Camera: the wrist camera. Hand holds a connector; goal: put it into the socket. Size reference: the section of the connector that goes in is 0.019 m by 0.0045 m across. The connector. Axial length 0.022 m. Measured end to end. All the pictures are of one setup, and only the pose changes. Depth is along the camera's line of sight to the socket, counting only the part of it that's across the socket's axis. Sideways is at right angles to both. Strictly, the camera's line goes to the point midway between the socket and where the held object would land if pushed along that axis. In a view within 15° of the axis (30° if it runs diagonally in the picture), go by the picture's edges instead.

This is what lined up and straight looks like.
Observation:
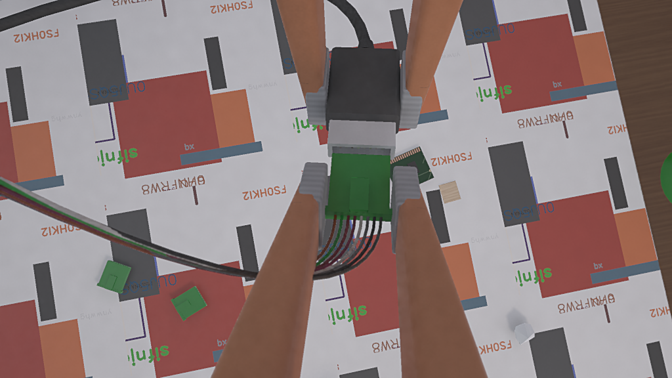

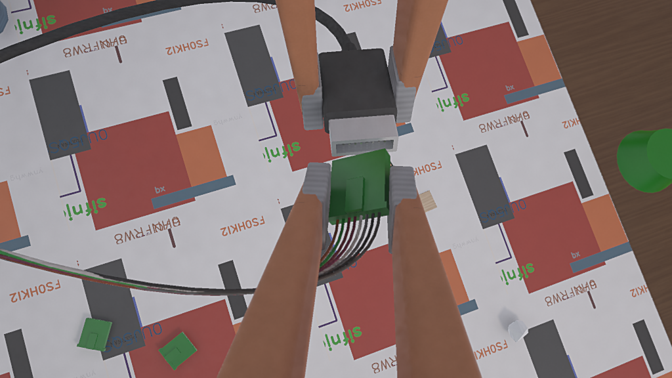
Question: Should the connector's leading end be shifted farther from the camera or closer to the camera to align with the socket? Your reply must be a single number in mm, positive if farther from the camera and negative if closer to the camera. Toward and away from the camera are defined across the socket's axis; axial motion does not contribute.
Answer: 0.3
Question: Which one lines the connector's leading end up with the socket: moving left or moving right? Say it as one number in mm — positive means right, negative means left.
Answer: 1.8
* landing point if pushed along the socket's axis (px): [359, 147]

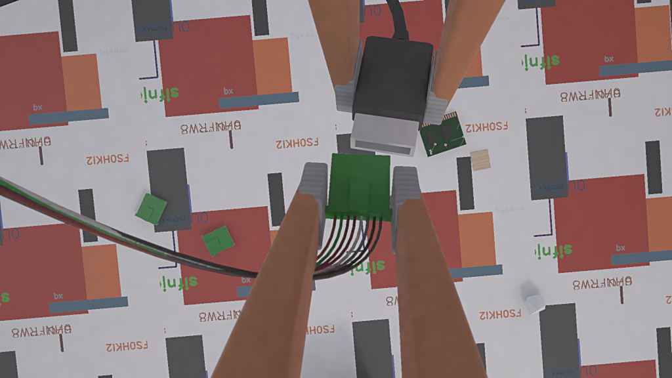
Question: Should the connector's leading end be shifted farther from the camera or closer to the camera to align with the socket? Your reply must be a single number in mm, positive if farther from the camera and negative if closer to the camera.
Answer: 5.9
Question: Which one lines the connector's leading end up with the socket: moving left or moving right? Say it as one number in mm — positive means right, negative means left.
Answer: 6.5
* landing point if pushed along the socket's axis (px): [365, 135]

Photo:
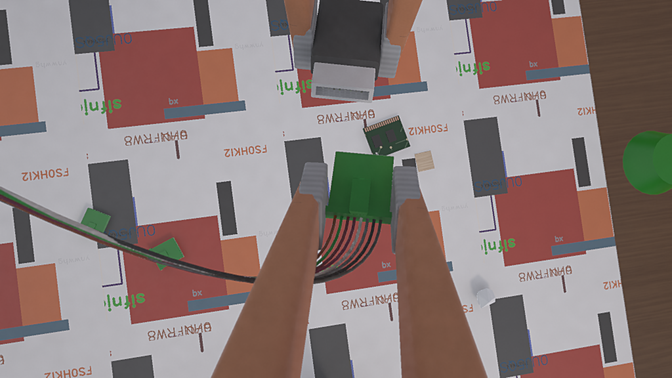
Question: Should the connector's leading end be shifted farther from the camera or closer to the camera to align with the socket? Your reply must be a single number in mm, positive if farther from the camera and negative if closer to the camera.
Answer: 2.7
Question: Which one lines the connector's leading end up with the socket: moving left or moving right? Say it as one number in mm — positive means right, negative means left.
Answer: -9.7
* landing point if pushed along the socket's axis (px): [369, 90]

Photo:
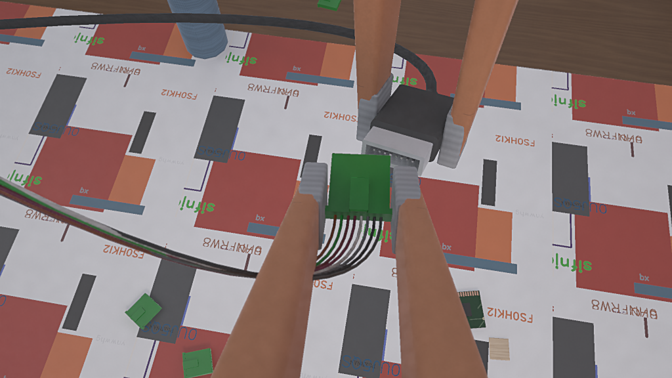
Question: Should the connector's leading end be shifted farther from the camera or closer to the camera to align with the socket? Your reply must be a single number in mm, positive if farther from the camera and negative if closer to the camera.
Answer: 0.1
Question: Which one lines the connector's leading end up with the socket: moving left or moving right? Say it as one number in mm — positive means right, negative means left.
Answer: 8.7
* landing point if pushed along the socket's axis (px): [370, 143]
